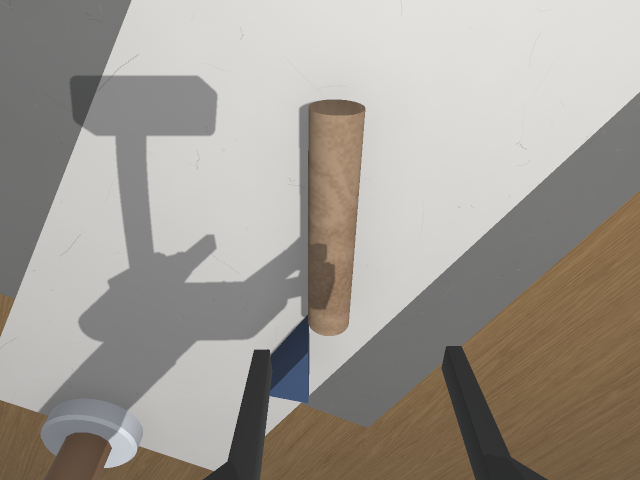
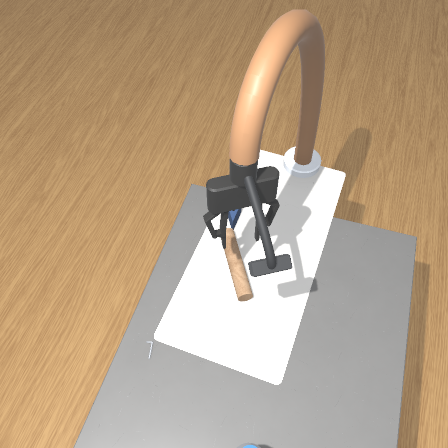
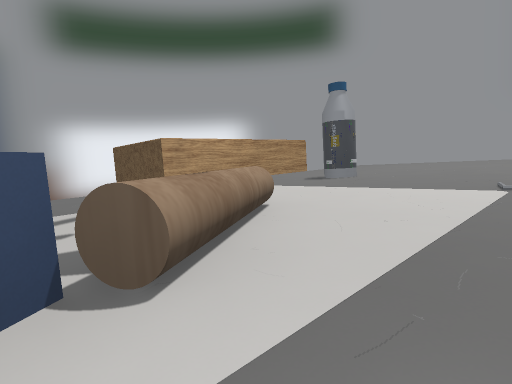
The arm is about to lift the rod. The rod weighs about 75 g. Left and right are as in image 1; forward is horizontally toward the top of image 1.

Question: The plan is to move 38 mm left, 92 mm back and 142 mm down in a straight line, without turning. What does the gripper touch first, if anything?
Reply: The rod
